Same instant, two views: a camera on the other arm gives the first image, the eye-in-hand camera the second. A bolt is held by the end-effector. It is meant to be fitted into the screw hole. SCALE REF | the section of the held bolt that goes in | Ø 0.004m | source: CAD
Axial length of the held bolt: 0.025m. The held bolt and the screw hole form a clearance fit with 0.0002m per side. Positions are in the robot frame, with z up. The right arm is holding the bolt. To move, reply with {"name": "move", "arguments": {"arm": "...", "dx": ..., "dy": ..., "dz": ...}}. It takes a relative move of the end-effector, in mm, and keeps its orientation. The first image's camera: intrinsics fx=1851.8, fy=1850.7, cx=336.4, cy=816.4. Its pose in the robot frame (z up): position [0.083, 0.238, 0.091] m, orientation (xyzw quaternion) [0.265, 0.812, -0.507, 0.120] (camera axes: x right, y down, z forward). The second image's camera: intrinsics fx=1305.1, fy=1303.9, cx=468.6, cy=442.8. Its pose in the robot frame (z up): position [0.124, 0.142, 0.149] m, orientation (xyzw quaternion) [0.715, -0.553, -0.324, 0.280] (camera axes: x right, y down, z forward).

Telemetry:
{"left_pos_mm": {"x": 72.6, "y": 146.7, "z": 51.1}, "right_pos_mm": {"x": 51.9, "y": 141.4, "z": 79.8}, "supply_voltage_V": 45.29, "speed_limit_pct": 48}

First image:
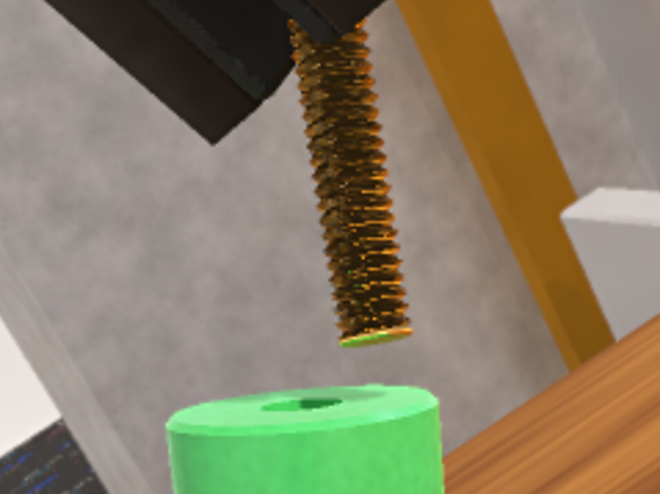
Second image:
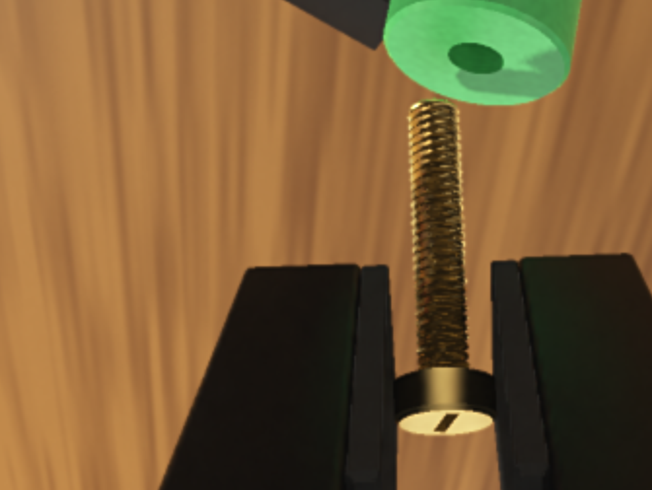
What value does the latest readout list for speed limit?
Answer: 48%
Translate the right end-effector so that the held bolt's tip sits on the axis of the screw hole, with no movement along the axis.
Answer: {"name": "move", "arguments": {"arm": "right", "dx": 3.3, "dy": -2.5, "dz": 1.4}}
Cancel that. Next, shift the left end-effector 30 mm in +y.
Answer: {"name": "move", "arguments": {"arm": "left", "dx": 0.0, "dy": 30.0, "dz": 0.0}}
